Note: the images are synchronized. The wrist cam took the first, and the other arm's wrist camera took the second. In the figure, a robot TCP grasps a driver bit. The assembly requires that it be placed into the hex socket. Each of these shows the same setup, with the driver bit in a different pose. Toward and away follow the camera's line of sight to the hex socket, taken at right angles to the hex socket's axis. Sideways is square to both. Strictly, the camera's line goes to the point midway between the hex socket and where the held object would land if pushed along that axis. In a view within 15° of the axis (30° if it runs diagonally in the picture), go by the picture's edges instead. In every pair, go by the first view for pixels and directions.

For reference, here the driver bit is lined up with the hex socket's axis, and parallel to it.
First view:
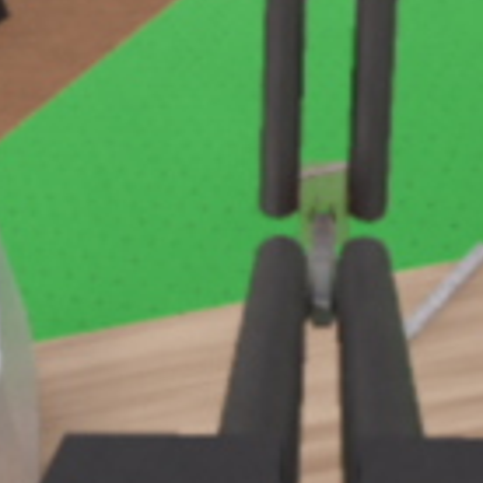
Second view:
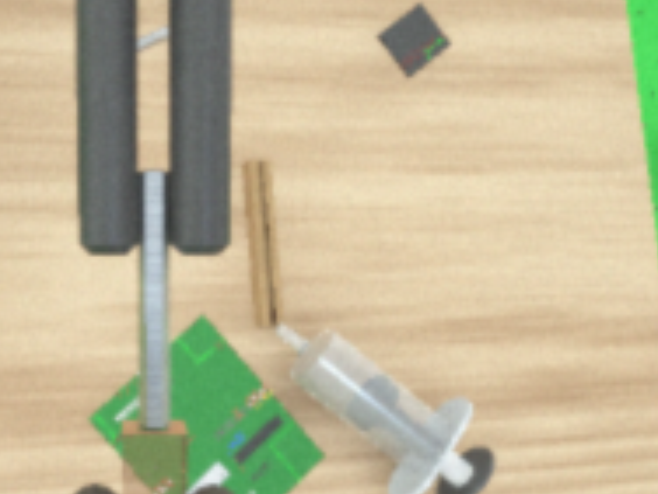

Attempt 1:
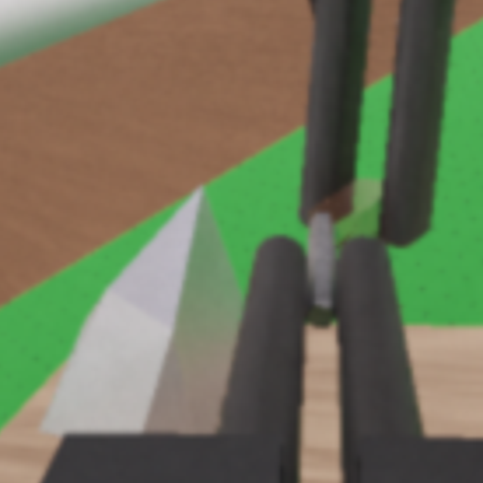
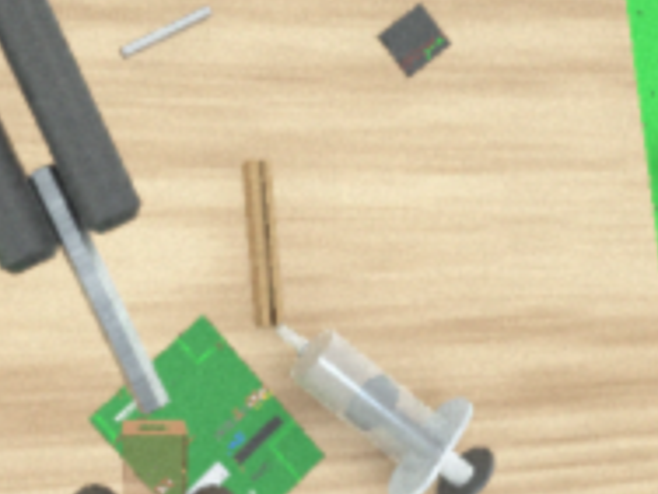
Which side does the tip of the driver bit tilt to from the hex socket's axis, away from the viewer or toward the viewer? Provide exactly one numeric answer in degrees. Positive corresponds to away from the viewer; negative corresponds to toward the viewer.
18

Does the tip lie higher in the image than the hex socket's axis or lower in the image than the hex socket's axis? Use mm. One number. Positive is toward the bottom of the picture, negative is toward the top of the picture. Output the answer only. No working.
-3

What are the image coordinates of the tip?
(322, 223)

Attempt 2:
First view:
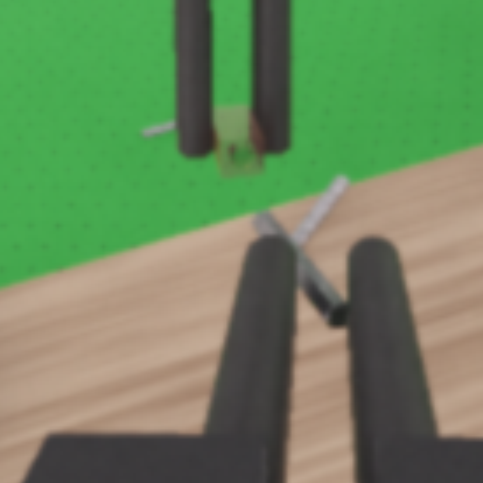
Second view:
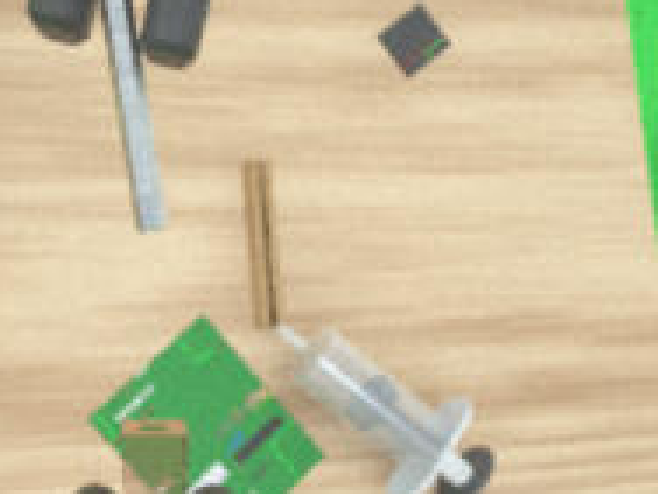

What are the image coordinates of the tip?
(262, 220)
